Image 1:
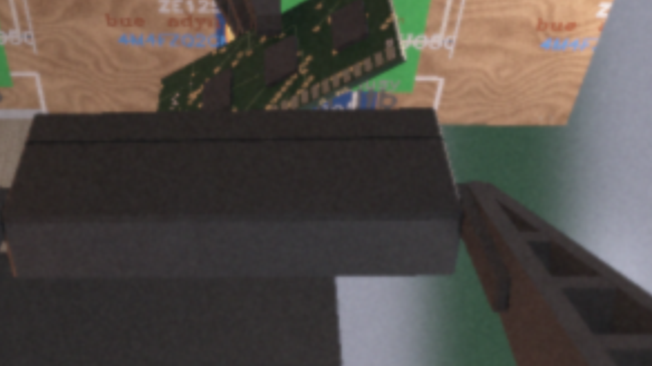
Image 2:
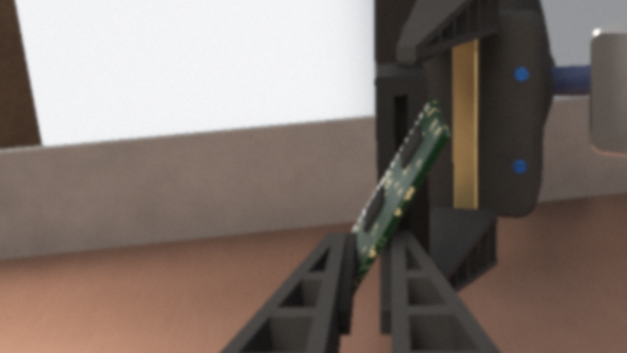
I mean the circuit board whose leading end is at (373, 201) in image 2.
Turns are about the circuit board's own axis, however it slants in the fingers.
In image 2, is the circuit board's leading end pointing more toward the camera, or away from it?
away
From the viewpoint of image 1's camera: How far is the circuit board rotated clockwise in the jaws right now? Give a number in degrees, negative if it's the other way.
-31
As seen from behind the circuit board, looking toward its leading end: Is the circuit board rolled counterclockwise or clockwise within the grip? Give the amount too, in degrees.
31 deg clockwise
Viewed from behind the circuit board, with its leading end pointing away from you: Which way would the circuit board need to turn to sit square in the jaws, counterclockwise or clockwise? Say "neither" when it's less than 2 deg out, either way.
counterclockwise
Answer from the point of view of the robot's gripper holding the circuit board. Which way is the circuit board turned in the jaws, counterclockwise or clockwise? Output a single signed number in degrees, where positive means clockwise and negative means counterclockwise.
31
